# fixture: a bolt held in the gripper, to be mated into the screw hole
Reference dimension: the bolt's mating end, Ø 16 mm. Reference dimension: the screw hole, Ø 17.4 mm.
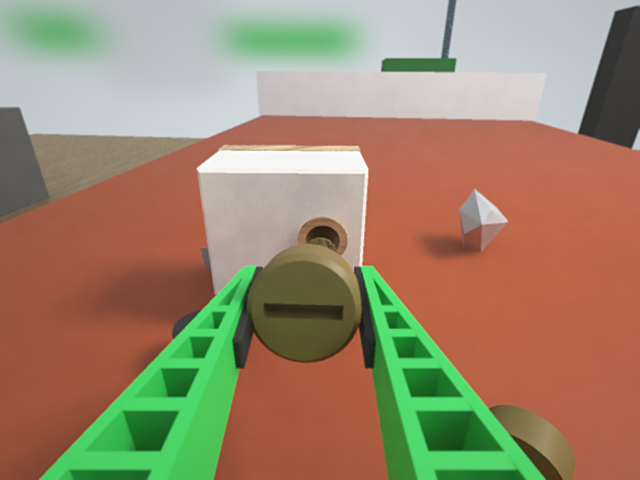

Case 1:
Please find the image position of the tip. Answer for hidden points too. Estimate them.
x=320, y=253
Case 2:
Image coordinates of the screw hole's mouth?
x=322, y=241
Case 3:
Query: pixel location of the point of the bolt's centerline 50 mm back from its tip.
x=311, y=285
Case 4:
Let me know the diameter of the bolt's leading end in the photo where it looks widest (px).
31 px
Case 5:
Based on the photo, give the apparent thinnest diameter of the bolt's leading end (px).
30 px
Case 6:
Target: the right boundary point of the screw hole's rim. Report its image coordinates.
x=339, y=241
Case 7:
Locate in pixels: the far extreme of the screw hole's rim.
x=322, y=256
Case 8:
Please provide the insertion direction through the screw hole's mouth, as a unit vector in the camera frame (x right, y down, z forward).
[0.00, -0.43, 0.90]
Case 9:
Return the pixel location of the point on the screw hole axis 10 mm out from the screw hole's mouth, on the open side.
x=322, y=250
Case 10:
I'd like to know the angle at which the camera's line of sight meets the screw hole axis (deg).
25°
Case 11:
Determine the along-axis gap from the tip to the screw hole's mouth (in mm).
15.1 mm
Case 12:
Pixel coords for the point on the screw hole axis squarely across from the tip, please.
x=322, y=255
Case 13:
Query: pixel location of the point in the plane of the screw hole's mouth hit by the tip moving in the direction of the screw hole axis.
x=320, y=240
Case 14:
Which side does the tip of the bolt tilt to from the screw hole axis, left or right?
Right
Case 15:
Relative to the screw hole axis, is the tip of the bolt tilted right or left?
Right
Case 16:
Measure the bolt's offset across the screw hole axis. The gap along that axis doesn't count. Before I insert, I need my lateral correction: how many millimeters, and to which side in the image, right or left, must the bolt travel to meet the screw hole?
1.1 mm, right
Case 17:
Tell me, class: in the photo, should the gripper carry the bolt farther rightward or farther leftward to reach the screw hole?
It should carry it farther rightward.
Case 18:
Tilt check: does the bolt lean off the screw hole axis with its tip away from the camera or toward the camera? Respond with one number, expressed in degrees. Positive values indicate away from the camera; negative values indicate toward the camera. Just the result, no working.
16
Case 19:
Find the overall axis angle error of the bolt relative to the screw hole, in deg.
16°
